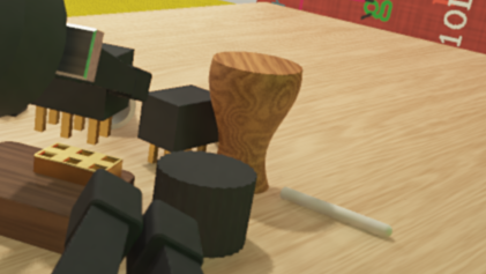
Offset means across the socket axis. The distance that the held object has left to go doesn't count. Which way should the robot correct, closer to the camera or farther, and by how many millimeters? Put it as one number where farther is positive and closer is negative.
+7.0 mm
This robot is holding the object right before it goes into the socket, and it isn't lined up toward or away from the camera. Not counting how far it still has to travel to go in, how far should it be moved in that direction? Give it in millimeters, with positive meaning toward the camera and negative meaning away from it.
-7.0 mm
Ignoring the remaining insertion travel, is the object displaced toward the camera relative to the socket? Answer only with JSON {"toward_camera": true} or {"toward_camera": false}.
{"toward_camera": true}
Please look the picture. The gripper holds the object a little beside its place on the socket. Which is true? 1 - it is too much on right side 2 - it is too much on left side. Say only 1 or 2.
2
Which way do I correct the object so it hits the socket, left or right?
right
